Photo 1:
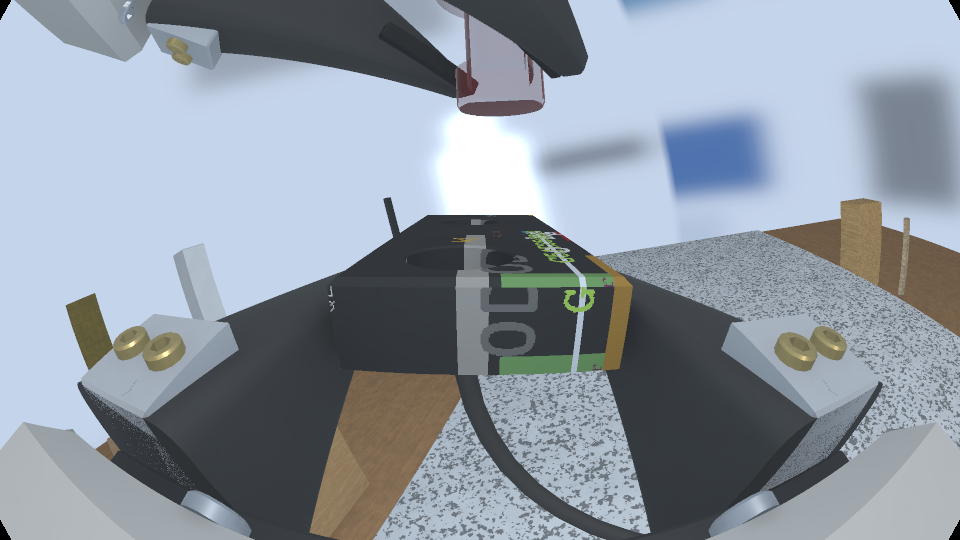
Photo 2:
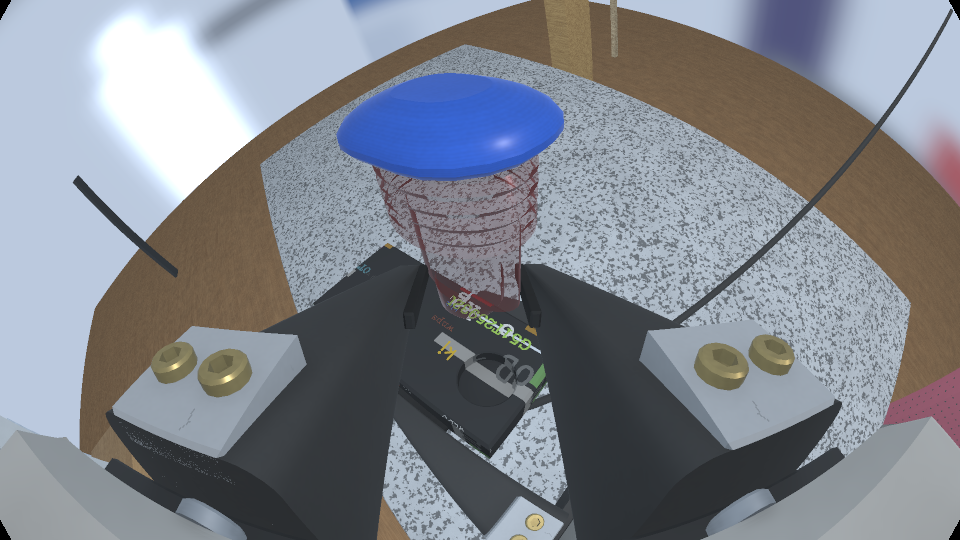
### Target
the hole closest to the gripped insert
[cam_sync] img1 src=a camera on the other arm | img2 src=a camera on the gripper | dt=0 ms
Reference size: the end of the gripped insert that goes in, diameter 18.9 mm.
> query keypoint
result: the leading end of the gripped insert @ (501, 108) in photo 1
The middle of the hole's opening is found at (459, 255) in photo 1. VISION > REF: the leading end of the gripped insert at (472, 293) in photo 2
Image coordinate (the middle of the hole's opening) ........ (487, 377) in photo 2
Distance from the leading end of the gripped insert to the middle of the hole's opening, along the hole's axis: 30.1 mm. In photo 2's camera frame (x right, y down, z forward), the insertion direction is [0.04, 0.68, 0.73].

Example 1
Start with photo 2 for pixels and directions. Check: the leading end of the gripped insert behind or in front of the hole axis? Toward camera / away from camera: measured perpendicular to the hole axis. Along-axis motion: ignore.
behind
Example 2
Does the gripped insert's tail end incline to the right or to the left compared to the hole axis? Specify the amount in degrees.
2° left
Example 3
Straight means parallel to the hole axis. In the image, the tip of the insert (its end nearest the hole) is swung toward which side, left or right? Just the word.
right
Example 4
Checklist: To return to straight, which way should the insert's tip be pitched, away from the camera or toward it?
The tip should be pitched 2° toward the camera.
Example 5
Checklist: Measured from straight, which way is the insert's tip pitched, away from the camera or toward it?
The tip is pitched 2° away from the camera.
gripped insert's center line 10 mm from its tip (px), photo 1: (498, 65)
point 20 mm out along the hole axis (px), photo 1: (458, 148)
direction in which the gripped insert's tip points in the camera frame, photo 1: [0.05, 0.97, 0.24]
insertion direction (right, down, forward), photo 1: [0.00, 0.97, 0.26]
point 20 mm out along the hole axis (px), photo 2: (485, 349)
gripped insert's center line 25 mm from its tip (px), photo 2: (461, 228)
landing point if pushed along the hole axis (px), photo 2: (476, 345)
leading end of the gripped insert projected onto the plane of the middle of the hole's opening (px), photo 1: (500, 244)
